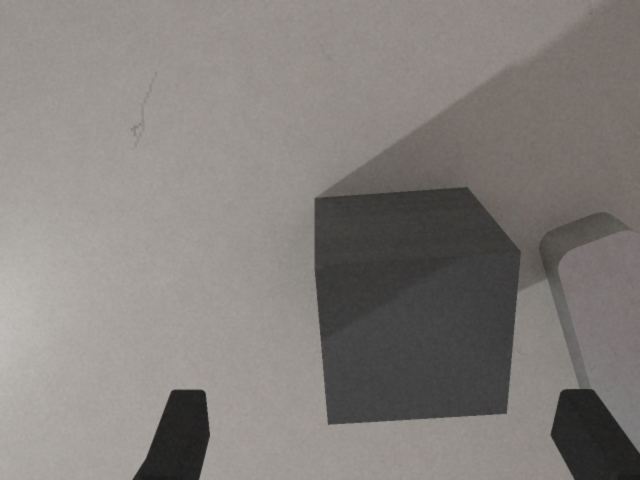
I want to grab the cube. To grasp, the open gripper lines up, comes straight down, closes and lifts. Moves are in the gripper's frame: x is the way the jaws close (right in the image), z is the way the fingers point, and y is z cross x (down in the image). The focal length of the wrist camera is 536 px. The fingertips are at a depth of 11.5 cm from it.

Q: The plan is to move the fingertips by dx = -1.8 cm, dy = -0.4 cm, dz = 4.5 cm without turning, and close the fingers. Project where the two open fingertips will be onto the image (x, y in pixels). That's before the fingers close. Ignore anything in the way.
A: [171, 294] and [430, 294]

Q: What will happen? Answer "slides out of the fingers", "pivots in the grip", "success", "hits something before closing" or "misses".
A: hits something before closing
